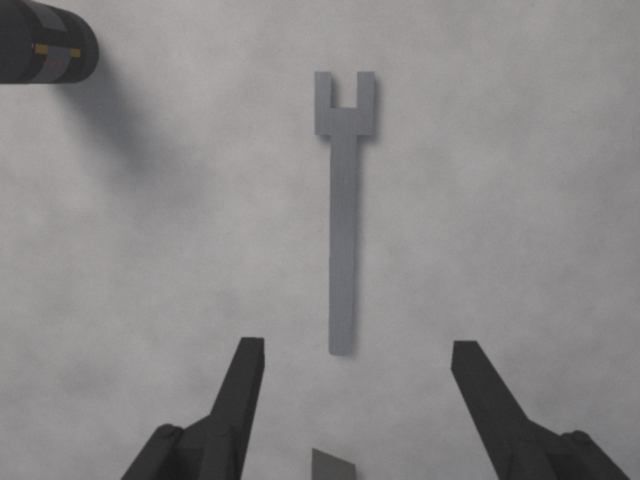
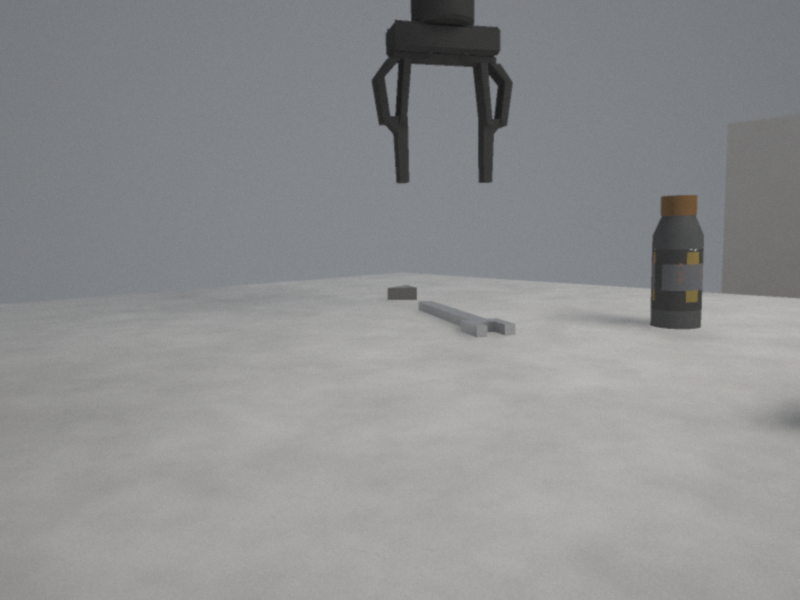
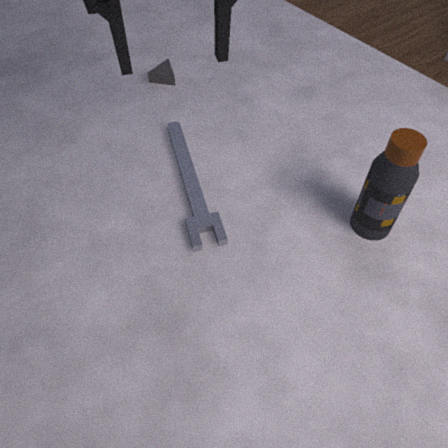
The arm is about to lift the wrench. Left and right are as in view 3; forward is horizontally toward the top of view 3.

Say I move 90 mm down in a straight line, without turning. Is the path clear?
Yes
